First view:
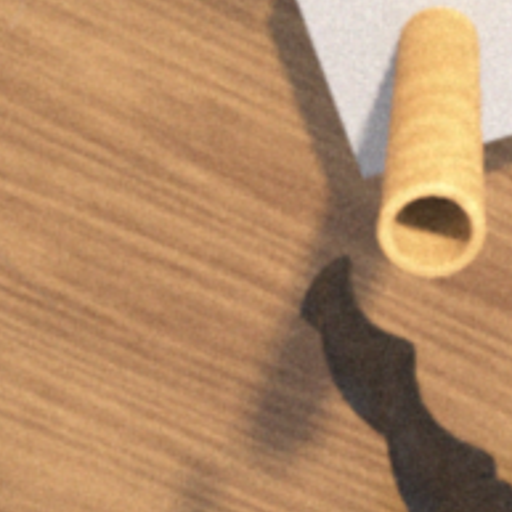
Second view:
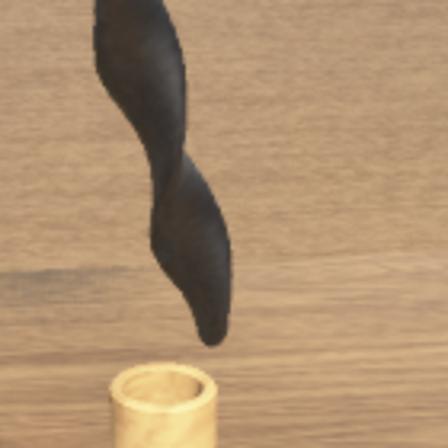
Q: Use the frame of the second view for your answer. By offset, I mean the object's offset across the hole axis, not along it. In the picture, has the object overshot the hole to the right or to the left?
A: It has overshot to the right.
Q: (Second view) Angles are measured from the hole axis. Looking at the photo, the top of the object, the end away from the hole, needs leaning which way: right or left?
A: right
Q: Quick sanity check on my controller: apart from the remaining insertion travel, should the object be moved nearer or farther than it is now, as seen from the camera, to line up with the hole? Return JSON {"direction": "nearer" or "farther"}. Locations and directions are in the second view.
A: {"direction": "nearer"}
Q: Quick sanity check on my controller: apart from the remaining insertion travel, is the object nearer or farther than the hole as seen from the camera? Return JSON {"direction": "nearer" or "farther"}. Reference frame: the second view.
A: {"direction": "farther"}
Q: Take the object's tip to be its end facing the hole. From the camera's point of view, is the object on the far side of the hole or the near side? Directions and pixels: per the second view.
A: The far side
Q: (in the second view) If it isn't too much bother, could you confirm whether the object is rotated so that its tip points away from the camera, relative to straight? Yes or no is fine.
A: Yes
